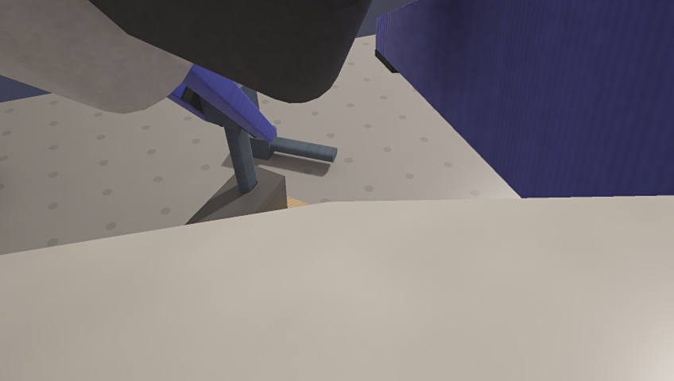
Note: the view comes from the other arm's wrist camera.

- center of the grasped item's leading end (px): (248, 185)
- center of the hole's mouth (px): (248, 185)
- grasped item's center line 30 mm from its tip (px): (237, 133)
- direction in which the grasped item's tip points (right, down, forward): [0.00, 0.69, 0.72]
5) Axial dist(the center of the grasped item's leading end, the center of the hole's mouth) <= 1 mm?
yes
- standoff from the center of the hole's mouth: 0.4 mm
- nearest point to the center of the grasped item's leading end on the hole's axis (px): (248, 185)
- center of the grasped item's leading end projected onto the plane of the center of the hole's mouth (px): (248, 185)
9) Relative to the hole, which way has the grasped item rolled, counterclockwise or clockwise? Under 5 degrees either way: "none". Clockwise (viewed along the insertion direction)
none
